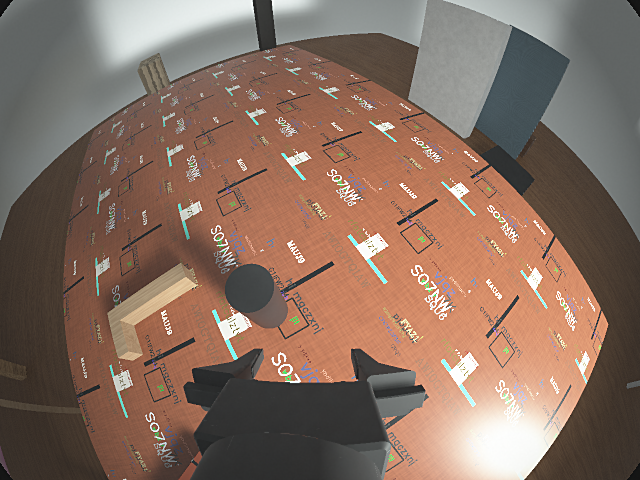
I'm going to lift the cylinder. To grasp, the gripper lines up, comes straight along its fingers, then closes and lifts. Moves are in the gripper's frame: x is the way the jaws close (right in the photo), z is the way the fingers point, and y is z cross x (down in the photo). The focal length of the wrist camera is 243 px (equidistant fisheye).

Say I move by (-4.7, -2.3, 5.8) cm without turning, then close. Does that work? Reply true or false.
true

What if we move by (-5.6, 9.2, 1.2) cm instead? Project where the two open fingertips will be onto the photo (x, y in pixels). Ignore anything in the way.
(215, 431) and (274, 440)

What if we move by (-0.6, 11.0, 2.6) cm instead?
(277, 442) and (336, 444)
